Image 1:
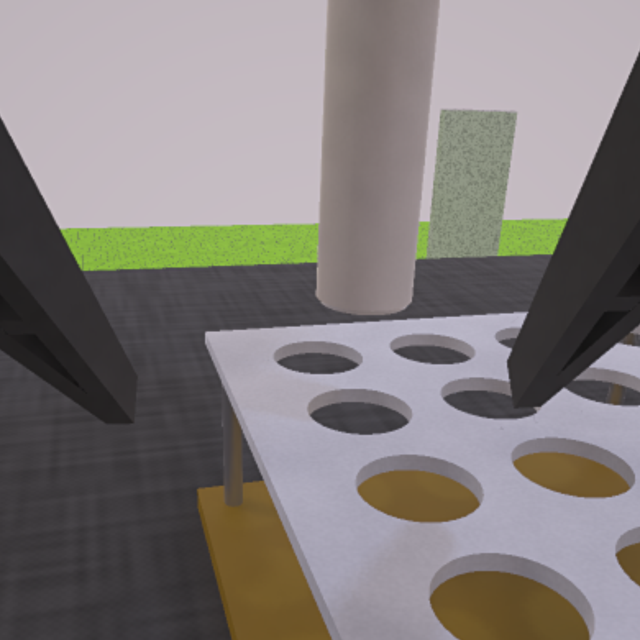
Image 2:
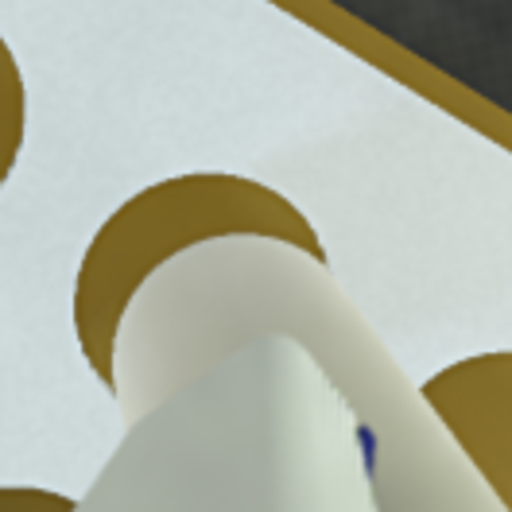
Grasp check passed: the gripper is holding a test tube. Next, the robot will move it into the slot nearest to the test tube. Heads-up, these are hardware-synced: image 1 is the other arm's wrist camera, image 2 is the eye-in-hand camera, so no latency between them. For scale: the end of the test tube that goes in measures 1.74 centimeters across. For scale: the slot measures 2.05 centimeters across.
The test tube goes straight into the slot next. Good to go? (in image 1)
Yes. It's lined up and straight, so push it straight in.
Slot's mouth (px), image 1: (359, 410)
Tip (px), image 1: (363, 301)
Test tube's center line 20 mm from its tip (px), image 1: (371, 188)
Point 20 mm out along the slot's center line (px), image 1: (366, 311)
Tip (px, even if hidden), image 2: (236, 354)
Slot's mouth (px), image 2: (205, 301)
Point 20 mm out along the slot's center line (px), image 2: (230, 358)
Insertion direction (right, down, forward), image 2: [-0.22, -0.02, 0.98]
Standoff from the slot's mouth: 22.0 mm
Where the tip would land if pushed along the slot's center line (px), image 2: (207, 292)
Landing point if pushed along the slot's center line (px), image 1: (356, 410)

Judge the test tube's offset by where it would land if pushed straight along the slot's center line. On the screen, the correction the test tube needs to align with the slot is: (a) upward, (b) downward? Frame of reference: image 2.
(b) downward

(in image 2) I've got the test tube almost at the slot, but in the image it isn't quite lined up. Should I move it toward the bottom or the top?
bottom
